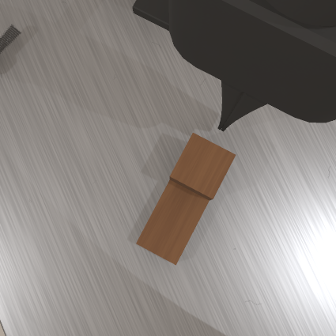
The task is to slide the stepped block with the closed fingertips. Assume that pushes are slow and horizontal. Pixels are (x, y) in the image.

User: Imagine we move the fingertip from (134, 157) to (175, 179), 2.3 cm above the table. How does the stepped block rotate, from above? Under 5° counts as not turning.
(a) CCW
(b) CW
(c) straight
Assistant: c
